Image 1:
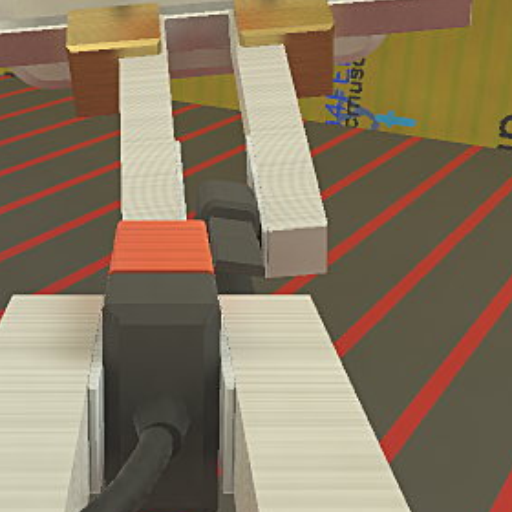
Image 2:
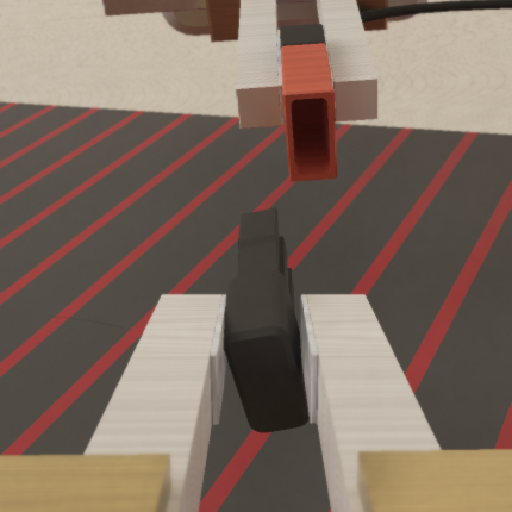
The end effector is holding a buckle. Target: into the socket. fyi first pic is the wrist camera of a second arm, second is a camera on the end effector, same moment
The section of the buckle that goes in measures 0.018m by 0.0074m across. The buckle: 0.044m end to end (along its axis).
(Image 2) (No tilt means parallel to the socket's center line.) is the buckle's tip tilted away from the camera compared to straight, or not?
yes
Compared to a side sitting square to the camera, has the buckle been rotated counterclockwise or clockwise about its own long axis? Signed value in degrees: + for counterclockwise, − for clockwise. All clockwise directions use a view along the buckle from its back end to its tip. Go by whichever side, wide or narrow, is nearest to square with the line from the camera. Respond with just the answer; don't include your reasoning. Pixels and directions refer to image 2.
13
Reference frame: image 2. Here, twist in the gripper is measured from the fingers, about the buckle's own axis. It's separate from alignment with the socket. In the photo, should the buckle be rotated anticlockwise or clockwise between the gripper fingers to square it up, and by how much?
It should be rotated 13° clockwise between the fingers.
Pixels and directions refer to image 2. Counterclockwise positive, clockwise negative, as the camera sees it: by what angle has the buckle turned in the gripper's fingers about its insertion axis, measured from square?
13°
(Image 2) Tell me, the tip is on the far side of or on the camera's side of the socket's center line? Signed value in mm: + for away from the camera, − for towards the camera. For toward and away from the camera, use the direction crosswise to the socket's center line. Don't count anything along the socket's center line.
9.3
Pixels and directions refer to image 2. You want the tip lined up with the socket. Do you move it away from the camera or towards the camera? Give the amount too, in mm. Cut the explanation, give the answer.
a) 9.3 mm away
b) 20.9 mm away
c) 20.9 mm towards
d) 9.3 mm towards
d
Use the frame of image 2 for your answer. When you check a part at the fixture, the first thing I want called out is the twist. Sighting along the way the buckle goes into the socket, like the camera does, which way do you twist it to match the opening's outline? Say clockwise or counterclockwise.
clockwise
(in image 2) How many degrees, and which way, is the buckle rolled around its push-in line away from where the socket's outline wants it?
8° counterclockwise.
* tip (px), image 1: [232, 313]
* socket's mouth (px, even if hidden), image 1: [161, 302]
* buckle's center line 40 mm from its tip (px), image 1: [219, 243]
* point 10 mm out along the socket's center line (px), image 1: [161, 284]
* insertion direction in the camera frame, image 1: [0.02, 0.31, -0.95]
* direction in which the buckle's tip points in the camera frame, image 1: [0.02, 0.36, -0.93]
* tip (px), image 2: [267, 245]
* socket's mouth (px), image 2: [311, 138]
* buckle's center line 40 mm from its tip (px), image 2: [268, 370]
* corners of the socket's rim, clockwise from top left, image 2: [290, 100], [327, 97], [330, 173], [295, 176]
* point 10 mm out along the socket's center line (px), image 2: [313, 159]
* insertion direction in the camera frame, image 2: [-0.05, -0.65, 0.76]
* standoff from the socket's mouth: 27.9 mm
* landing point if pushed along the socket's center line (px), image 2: [266, 177]
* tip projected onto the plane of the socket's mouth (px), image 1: [244, 369]
